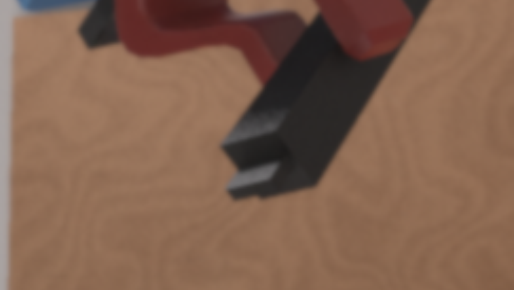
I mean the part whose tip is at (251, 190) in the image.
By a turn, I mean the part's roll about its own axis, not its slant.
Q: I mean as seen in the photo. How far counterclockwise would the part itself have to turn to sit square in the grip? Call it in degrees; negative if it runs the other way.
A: 23

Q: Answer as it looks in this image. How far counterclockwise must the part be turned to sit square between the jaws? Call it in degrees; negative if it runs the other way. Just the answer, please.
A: 23

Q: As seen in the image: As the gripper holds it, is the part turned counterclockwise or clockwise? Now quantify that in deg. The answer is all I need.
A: clockwise, 23°

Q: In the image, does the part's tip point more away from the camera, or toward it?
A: toward

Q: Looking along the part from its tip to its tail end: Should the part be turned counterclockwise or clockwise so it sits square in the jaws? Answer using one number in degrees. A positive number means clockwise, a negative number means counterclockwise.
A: -23
